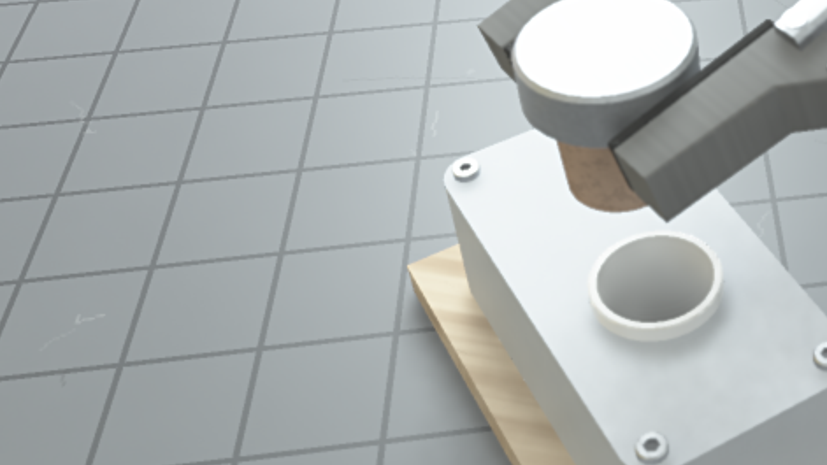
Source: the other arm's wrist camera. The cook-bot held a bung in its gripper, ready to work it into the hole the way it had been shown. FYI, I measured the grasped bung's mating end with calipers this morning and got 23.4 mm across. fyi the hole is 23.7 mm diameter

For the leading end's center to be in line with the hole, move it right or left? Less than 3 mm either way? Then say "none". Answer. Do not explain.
right
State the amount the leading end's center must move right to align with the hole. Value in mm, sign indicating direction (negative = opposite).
3.7
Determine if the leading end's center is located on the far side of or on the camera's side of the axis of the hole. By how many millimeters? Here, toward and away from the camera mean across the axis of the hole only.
far side, 3.9 mm
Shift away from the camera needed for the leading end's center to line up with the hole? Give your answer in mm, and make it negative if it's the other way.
-3.9
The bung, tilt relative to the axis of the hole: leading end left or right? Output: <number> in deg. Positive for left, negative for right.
-0.5
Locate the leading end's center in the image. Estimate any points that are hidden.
(623, 173)
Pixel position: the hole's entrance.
(655, 277)
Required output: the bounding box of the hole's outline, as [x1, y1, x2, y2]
[595, 235, 714, 322]
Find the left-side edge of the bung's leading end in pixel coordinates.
(567, 181)
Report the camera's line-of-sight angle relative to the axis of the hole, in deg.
43.6°
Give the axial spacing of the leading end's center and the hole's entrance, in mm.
25.2 mm
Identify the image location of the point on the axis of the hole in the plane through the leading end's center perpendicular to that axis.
(644, 185)
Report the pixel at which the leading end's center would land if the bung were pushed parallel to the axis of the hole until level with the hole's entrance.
(635, 266)
